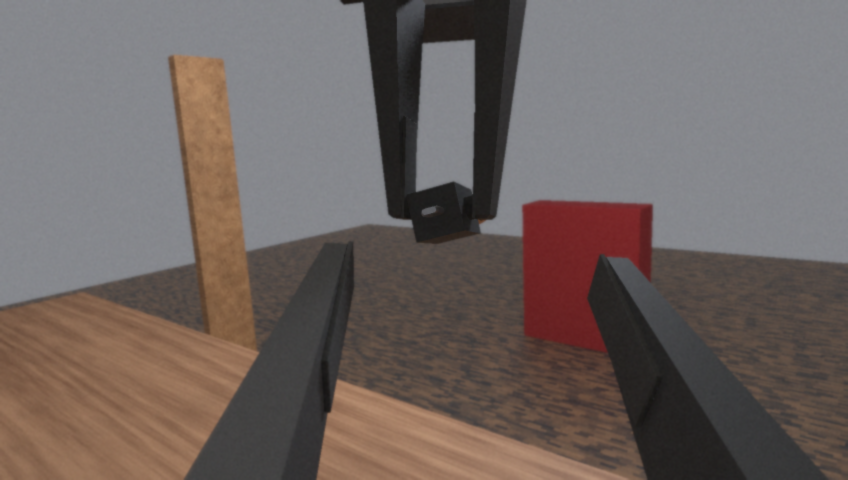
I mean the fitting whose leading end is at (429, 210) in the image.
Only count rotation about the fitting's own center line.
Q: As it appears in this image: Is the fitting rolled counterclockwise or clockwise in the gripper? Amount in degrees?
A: counterclockwise, 14°
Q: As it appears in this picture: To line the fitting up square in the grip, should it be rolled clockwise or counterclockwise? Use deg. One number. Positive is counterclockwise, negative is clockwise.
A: -14
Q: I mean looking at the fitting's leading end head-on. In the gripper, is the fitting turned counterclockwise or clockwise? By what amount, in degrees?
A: counterclockwise, 14°
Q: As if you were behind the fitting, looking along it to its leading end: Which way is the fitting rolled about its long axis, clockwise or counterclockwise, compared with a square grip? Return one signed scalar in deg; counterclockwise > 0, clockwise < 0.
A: -14
